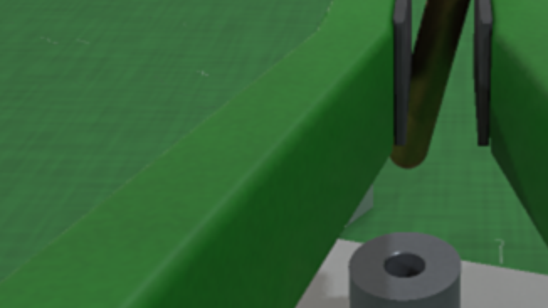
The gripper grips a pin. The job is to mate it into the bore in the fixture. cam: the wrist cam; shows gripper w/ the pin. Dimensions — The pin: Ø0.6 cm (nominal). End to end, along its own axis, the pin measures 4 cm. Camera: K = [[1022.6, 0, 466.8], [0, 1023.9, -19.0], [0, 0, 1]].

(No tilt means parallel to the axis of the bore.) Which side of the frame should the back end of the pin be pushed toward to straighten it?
Left
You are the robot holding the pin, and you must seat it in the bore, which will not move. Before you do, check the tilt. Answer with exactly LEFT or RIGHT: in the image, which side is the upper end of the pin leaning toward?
RIGHT
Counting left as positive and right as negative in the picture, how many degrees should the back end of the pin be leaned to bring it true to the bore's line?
14°
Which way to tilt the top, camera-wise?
Away from the camera.
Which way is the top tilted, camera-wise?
Toward the camera.
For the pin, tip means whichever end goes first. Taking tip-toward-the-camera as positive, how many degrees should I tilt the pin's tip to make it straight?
2 degrees
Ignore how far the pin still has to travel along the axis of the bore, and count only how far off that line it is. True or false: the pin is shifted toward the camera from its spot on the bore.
True
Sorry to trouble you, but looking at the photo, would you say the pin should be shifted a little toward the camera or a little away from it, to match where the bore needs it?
away
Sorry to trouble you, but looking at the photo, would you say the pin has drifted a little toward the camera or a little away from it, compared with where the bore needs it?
toward
